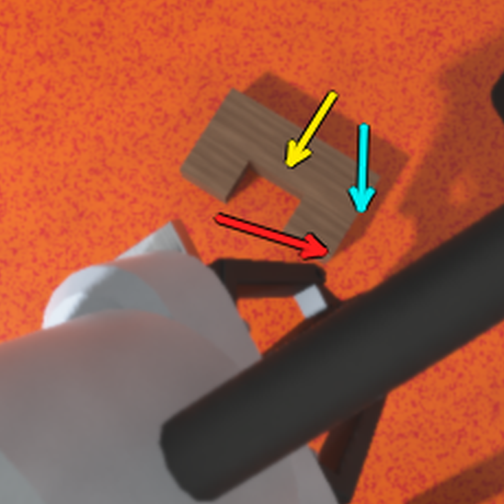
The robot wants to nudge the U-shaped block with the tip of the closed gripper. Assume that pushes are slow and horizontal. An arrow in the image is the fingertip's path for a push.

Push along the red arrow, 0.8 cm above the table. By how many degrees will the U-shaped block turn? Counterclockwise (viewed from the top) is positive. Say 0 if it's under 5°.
24
